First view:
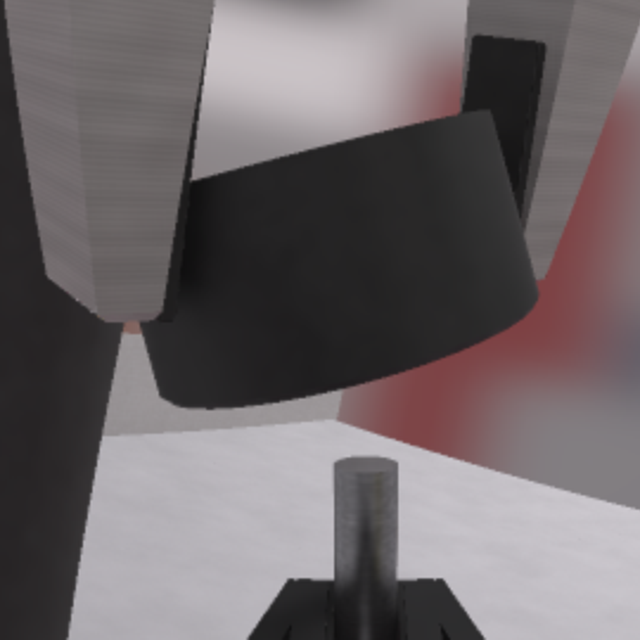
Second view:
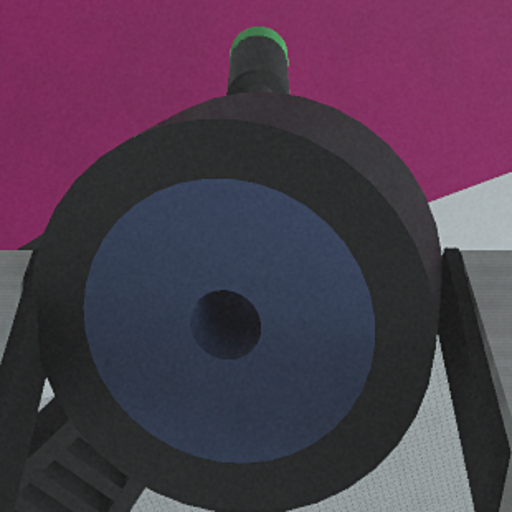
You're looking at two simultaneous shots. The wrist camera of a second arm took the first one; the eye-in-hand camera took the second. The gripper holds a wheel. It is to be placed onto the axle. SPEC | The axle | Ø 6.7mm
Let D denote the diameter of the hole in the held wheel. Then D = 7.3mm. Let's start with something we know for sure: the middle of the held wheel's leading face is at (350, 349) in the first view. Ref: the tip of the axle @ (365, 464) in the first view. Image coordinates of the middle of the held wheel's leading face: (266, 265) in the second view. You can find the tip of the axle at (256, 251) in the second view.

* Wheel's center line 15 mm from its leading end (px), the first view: (313, 214)
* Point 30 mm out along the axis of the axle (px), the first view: (365, 178)
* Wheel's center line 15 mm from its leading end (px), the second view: (238, 306)
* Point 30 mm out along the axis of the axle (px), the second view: (254, 377)
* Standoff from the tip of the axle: 11.8 mm
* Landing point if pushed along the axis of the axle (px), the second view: (265, 224)
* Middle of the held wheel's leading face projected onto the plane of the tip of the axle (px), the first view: (350, 454)
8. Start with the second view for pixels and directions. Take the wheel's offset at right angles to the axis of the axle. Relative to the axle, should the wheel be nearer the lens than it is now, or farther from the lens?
Farther
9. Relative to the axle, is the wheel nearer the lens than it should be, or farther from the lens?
Nearer
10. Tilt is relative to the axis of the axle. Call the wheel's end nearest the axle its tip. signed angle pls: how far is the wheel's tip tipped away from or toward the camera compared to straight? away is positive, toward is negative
+9.4°
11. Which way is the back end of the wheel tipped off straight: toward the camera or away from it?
The back end is tipped toward the camera.
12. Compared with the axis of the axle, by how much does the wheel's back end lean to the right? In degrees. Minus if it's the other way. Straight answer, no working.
-11.6
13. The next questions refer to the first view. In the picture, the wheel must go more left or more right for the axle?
More right
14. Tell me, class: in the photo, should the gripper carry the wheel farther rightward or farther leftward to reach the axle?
It should carry it farther rightward.
